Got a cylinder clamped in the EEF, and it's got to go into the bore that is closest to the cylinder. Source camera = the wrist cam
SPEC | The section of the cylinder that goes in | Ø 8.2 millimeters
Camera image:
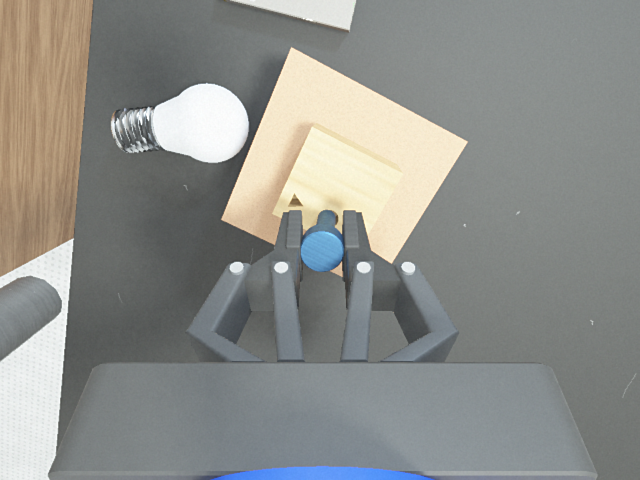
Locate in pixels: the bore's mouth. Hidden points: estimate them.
[329, 218]
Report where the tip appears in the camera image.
[326, 218]
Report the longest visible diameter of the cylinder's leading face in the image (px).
18 px
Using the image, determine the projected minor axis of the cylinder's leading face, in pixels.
17 px
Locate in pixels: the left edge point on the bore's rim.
[320, 217]
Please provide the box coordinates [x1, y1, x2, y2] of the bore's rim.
[319, 209, 338, 227]
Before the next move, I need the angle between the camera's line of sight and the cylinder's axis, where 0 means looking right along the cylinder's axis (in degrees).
20.2°
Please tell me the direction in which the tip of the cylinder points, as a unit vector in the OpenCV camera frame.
[0.06, -0.40, 0.91]
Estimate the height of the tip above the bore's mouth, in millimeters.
0 mm
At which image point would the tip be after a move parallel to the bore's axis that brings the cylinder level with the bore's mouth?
[326, 218]
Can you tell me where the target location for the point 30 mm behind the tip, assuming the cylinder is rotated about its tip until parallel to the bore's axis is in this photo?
[322, 242]
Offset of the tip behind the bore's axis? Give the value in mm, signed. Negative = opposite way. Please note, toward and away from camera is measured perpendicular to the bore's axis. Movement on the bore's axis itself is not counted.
0
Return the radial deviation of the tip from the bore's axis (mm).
1 mm
